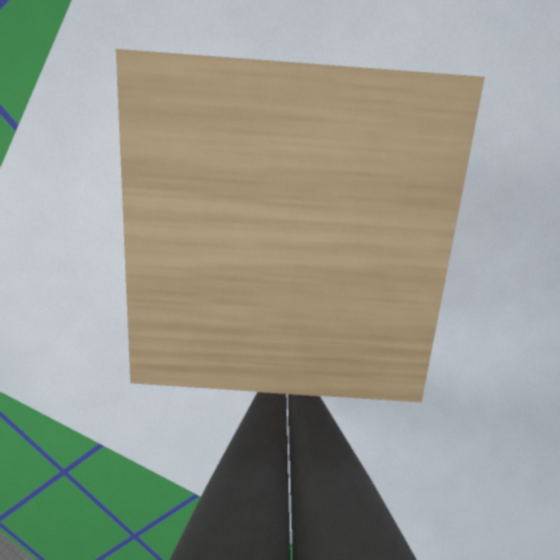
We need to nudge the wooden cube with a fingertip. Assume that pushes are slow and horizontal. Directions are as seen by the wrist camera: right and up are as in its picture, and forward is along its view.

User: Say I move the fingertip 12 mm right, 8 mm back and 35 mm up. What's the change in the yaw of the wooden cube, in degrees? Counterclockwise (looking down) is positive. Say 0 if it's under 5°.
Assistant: 15

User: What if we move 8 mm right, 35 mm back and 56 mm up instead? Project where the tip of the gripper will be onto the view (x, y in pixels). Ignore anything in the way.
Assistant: [332, 169]

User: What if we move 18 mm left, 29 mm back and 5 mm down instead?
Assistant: [206, 460]
